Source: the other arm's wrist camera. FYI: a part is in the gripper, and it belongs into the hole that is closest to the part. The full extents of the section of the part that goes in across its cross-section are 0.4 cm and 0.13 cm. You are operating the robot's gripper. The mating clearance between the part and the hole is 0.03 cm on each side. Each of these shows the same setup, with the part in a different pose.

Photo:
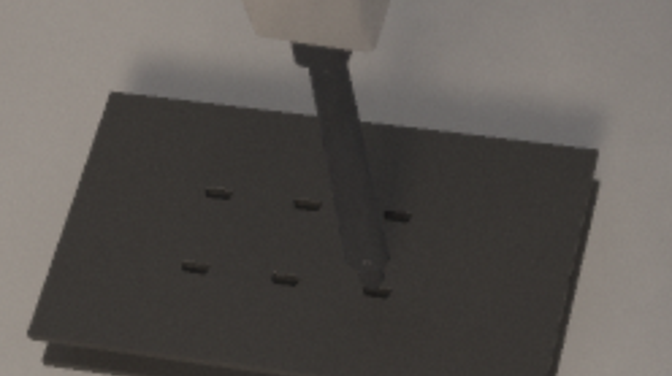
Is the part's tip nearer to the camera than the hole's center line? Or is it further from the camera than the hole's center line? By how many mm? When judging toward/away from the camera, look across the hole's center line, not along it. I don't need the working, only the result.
nearer, 0.9 mm

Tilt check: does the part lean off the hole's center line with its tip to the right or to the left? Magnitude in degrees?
left, 1°

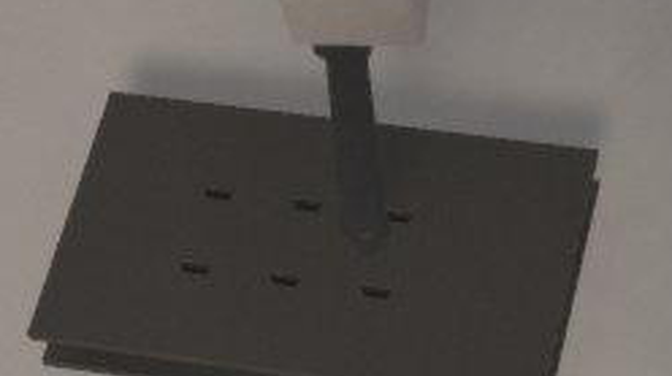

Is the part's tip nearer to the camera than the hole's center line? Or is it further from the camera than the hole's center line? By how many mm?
nearer, 1.5 mm

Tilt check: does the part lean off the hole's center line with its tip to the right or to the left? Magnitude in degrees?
left, 4°
